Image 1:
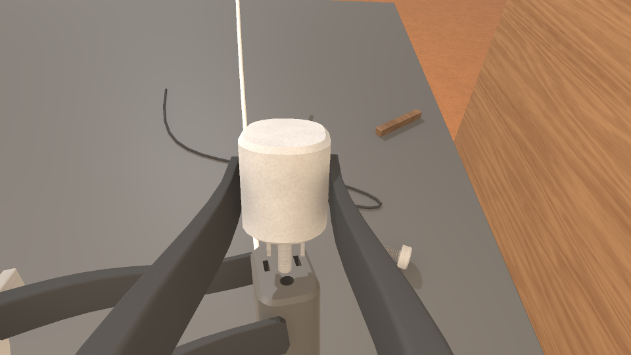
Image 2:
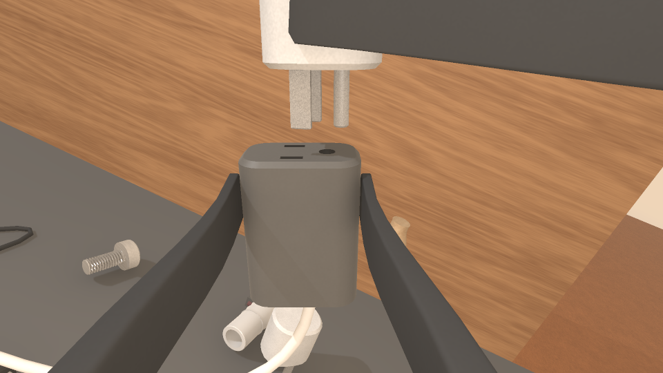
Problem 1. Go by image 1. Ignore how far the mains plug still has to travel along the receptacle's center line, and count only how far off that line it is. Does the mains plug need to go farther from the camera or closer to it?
Farther from the camera, by 4.4 mm.
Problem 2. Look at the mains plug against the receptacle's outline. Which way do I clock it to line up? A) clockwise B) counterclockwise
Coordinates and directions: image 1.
B
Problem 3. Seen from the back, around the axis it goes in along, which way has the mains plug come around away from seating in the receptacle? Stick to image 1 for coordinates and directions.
Clockwise
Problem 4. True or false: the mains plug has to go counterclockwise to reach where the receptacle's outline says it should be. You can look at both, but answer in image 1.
True.
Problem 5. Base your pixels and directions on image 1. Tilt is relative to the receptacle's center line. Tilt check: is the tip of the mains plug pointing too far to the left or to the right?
left
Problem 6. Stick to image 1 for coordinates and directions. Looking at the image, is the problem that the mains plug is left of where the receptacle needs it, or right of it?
It's right of it.
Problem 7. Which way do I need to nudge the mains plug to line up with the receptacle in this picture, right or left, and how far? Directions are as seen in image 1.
Left, 0.7 mm
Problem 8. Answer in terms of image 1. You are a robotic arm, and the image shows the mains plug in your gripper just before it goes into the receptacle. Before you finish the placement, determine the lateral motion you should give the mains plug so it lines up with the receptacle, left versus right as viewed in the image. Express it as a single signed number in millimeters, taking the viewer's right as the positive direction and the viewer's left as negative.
-0.7 mm
